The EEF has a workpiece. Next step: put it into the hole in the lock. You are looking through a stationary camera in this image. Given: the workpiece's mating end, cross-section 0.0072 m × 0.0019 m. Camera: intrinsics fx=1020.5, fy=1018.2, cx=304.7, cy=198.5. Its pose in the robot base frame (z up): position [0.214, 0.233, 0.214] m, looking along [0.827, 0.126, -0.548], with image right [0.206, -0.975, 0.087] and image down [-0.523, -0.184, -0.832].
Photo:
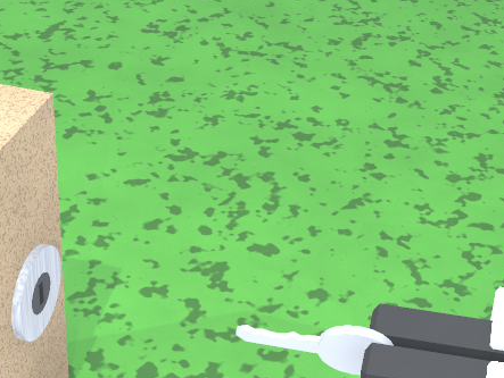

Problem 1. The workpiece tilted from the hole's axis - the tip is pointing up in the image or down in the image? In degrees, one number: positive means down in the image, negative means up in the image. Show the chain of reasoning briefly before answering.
Tip at [236, 330]
30 mm back along its center line: [336, 347]
If it were straight, that would be at [335, 351]
The difference has a component of 3.7 px up in the image
At about 3.42 px/mm, that's 3.7 / 3.42 = 1.1 mm
Its back end leans asin(1.1 / 30) = 2° that way, so its tip points down in the image
Answer: 2
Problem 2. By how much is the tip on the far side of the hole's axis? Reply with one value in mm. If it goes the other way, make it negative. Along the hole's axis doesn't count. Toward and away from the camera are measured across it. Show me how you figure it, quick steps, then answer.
Tip at [236, 330], hole at [41, 293]
Gap along the axis ≈ 60.9 mm
Pushed straight in, it lands at [43, 290]
Its miss has a component of 1.9 px away from the camera
Scale that way ≈ 1.17 px/mm
Offset = 1.9 / 1.17 = 1.6 mm
Answer: 1.6
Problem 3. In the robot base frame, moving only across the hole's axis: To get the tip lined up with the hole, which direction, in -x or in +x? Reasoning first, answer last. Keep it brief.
Move down in the image ≈ 1.0 mm, along [-0.66, 0.00, -0.75]
Move away from the camera ≈ -1.7 mm, along [0.75, 0.00, -0.66]
x: 1.0 × -0.66 + -1.7 × 0.75 = -1.9 mm
Answer: -x
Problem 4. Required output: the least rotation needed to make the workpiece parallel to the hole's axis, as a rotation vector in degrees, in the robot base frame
[0, 0, -3]
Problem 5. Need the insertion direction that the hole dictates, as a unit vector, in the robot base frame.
[0.00, 1.00, 0.00]
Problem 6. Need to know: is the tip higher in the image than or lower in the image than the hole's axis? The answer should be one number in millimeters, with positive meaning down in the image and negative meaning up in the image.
-1.0
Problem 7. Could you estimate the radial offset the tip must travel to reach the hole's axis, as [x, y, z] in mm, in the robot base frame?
[-1.9, 0.0, 0.4]
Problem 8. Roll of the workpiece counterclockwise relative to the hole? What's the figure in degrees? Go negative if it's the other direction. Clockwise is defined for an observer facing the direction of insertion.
18
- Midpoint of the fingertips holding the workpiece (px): [366, 354]
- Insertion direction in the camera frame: [-0.97, -0.18, 0.13]
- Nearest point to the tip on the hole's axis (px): [235, 333]
